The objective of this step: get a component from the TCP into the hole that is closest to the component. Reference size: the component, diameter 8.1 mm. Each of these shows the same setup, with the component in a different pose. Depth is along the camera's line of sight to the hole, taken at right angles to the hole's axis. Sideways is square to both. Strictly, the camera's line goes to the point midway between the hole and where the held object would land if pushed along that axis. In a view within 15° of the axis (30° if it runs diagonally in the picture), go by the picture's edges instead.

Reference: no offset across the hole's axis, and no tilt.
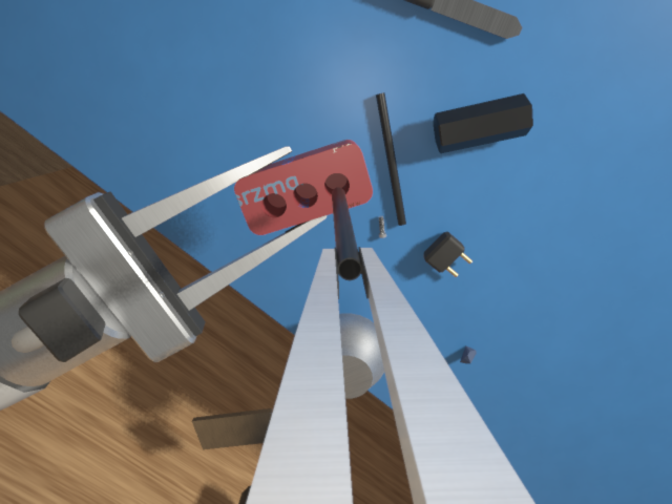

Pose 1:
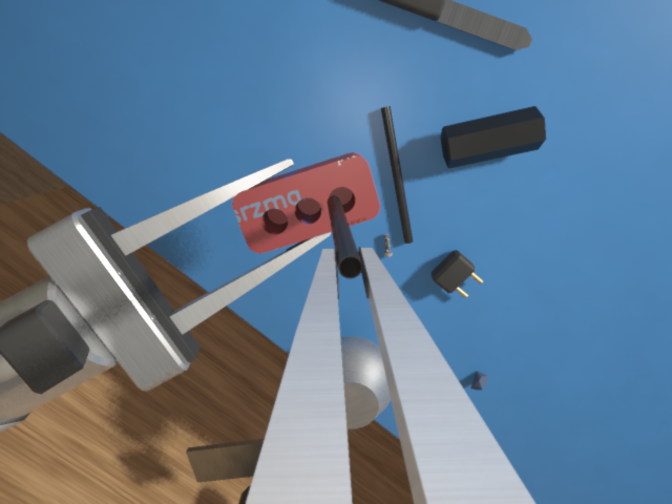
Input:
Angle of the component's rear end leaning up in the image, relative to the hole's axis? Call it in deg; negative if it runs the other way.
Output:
0
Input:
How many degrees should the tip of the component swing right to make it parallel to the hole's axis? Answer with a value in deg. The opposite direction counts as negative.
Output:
1
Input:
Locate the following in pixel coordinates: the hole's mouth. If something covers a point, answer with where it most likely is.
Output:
(341, 200)

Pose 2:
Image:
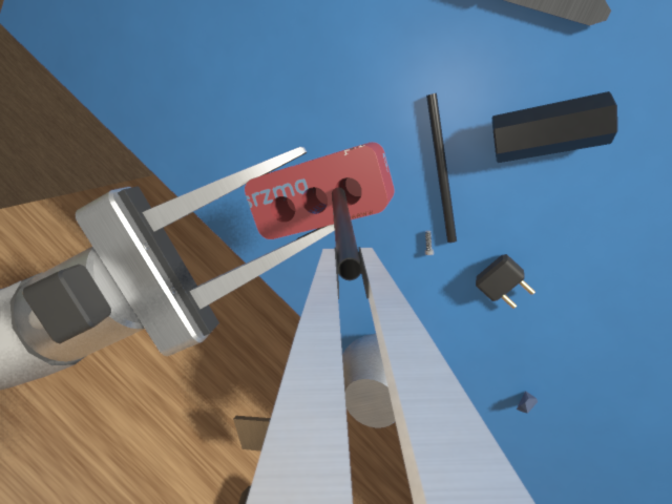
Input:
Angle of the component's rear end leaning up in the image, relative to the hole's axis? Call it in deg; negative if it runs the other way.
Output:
-2
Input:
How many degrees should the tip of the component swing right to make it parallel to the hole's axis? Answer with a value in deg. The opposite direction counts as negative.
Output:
16
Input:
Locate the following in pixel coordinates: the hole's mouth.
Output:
(348, 191)

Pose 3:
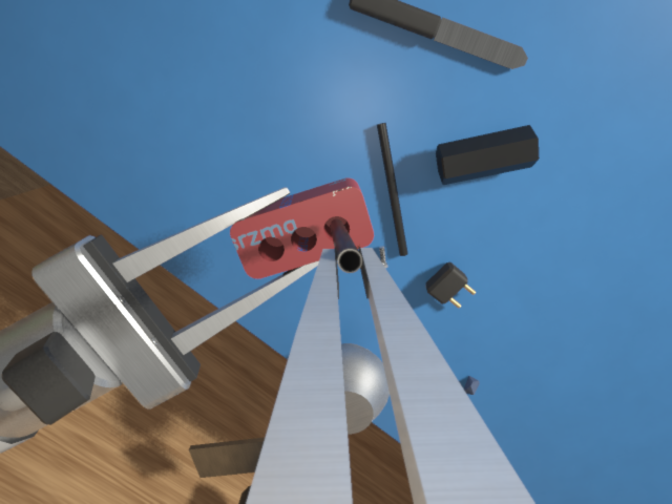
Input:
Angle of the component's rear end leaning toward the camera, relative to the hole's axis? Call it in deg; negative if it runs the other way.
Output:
10
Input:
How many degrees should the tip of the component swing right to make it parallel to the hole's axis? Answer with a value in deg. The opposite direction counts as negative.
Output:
2
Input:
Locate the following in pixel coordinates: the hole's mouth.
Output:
(336, 229)

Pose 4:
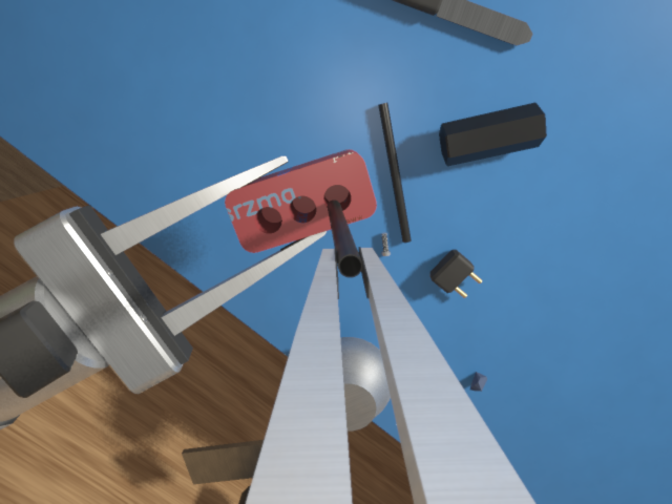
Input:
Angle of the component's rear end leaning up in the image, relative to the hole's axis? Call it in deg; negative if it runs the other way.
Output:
1
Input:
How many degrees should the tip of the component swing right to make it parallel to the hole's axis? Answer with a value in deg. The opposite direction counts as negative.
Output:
1
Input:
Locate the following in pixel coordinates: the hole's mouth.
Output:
(337, 198)

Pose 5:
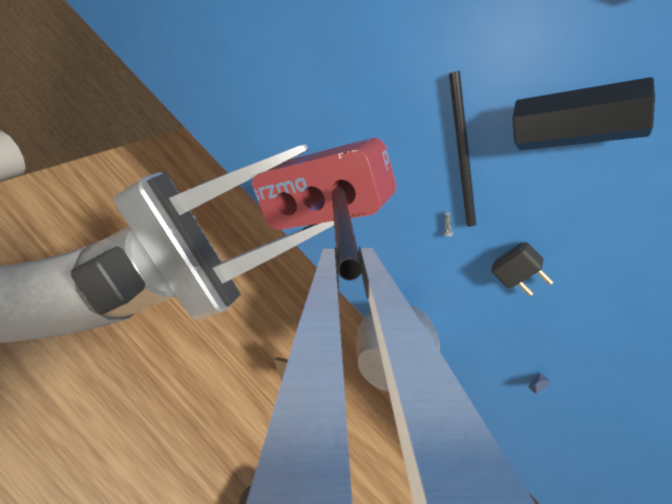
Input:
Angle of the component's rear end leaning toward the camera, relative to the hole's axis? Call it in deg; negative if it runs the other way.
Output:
26
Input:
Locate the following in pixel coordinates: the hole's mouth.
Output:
(343, 192)

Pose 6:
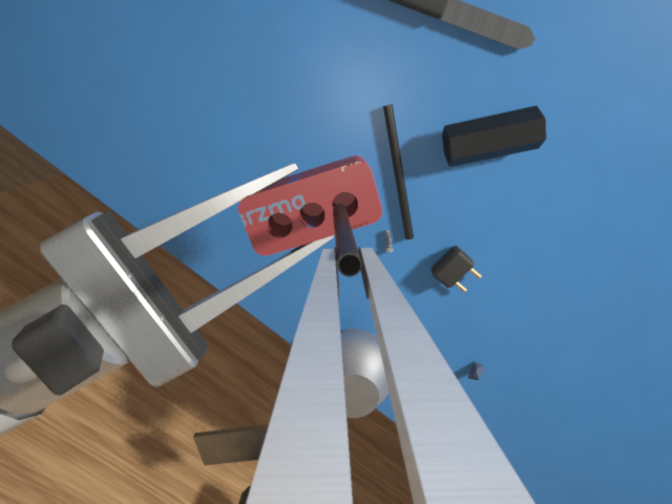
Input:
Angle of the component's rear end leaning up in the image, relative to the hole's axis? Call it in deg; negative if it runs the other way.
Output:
5
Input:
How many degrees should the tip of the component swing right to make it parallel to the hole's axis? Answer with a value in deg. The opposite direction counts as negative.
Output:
0
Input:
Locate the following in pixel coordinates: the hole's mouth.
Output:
(345, 204)

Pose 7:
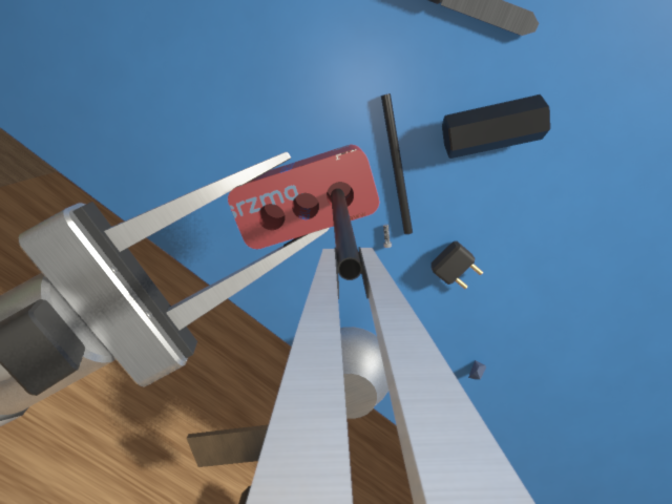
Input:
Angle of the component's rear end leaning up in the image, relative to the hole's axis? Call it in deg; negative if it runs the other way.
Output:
0
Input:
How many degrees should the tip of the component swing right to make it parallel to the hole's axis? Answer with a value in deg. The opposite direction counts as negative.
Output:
0
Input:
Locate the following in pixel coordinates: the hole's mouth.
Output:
(340, 195)
